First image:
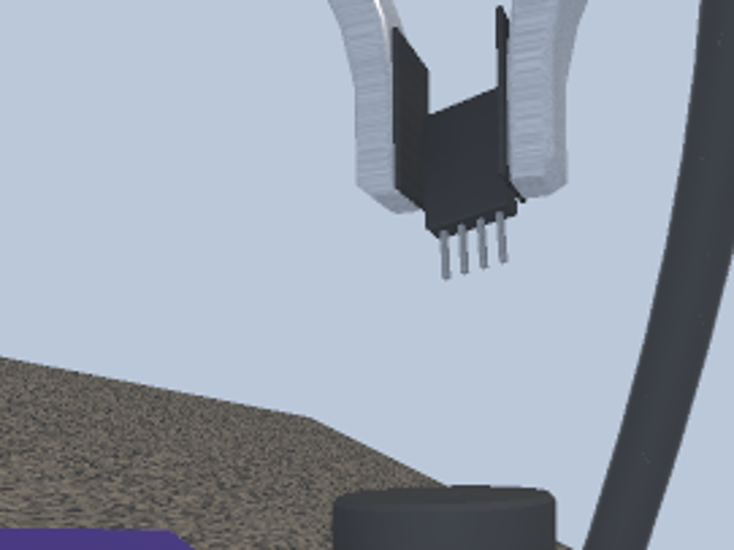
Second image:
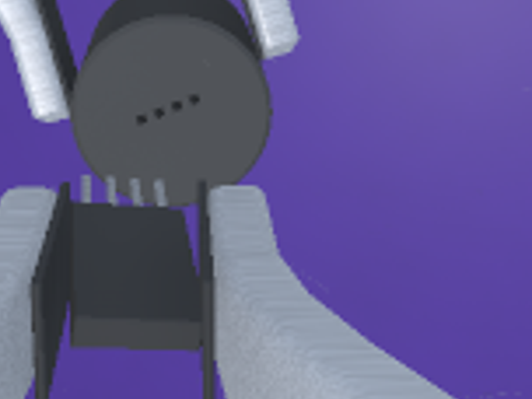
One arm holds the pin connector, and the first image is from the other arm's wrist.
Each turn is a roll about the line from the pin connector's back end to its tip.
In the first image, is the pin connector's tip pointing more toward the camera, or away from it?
toward
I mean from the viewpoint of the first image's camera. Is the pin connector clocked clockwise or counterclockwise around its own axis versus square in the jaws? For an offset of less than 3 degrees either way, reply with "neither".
counterclockwise
